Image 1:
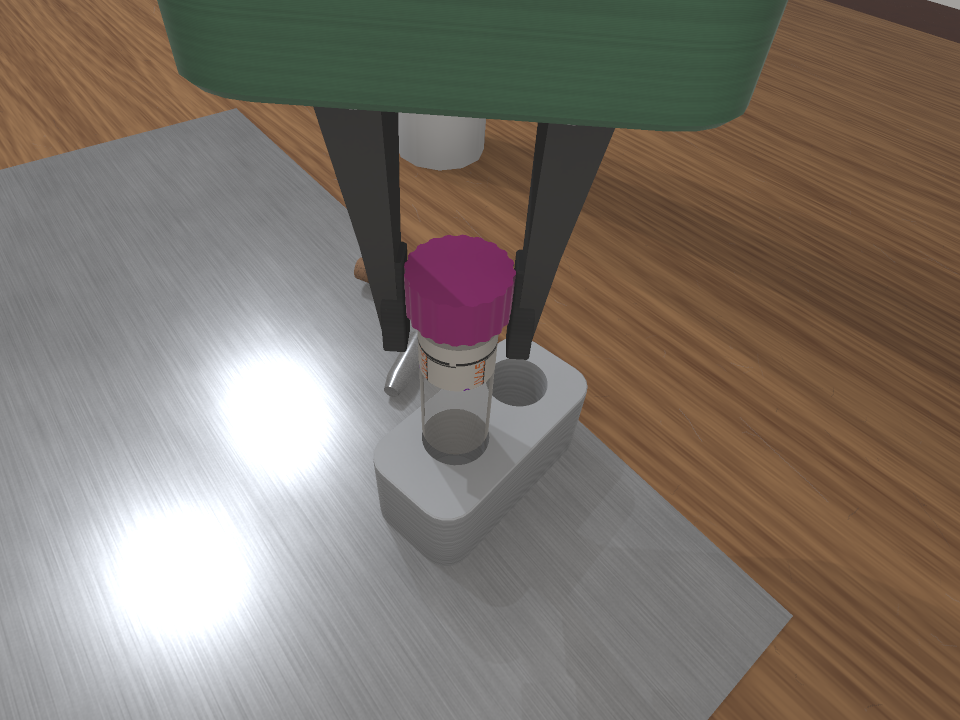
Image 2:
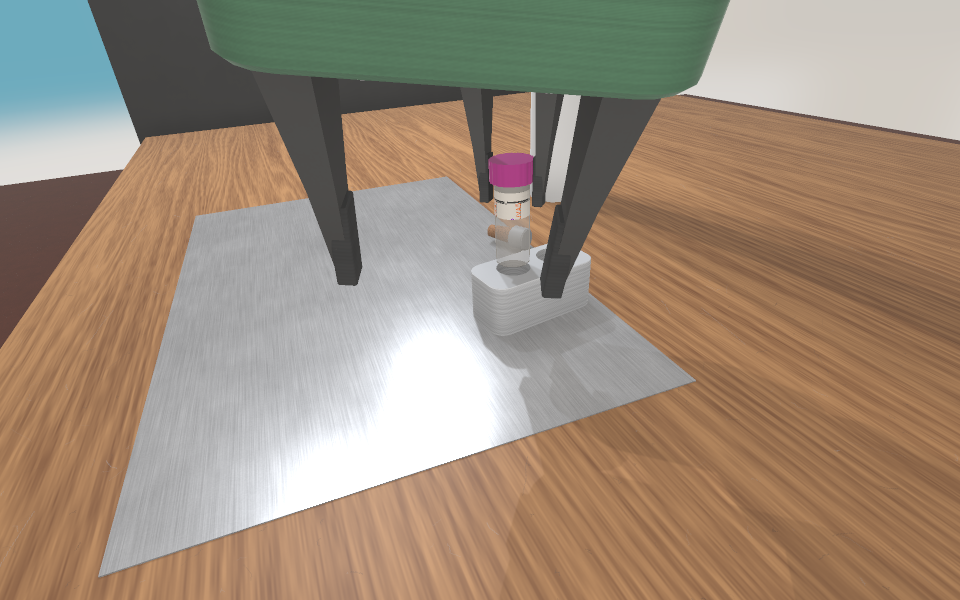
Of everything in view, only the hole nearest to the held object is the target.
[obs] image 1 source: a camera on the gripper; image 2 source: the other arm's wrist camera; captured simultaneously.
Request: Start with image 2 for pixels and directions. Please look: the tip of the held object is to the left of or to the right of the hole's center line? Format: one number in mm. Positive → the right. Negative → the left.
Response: -0.2
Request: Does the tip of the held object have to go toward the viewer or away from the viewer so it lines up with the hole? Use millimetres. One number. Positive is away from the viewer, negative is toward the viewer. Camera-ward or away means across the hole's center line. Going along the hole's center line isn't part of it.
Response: -0.1
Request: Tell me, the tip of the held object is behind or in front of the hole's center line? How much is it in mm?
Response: behind, 0.1 mm
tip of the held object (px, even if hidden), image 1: [455, 427]
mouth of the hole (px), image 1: [455, 436]
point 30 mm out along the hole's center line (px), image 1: [458, 376]
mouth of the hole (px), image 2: [513, 267]
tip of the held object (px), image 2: [513, 260]
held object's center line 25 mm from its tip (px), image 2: [512, 224]
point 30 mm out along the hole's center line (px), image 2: [513, 223]
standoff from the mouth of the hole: 4.7 mm
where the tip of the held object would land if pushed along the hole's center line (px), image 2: [513, 267]
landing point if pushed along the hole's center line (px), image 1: [455, 435]
